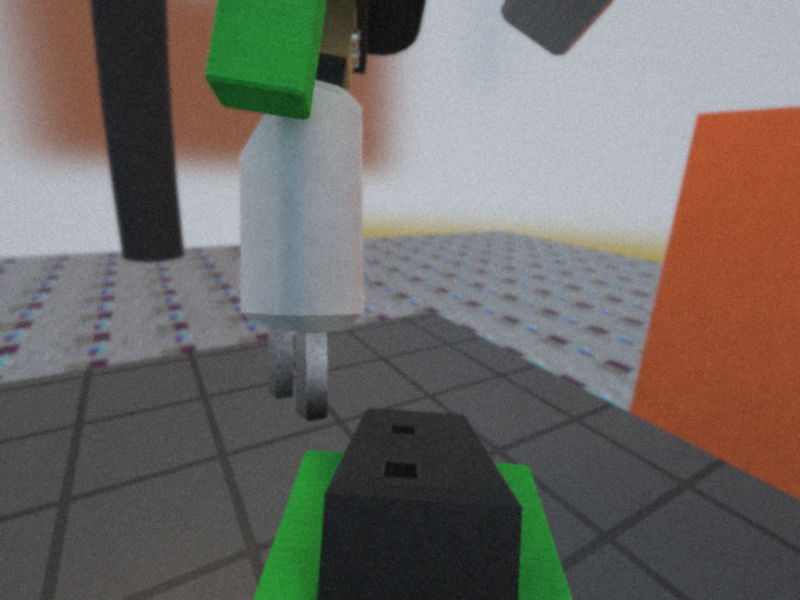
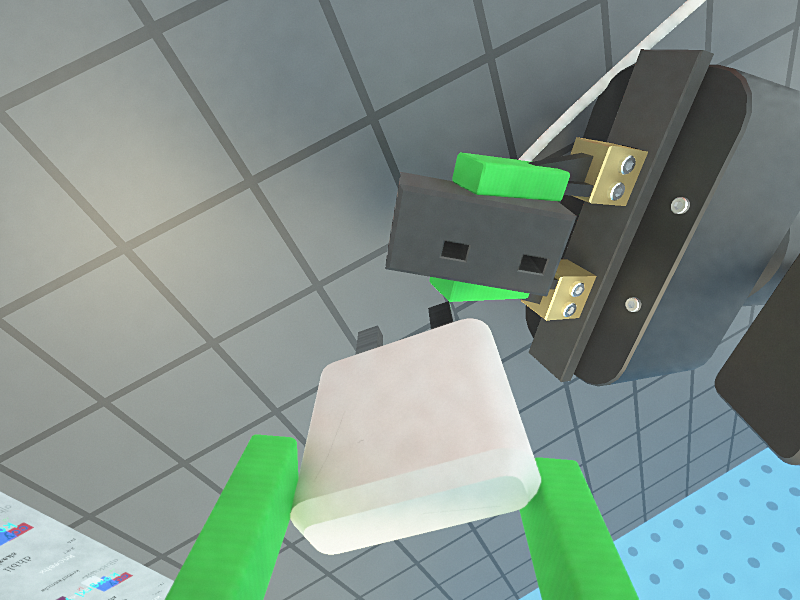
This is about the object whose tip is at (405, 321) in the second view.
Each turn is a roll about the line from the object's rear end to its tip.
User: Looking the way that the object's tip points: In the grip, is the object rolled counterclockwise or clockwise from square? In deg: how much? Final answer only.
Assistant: 25 deg counterclockwise
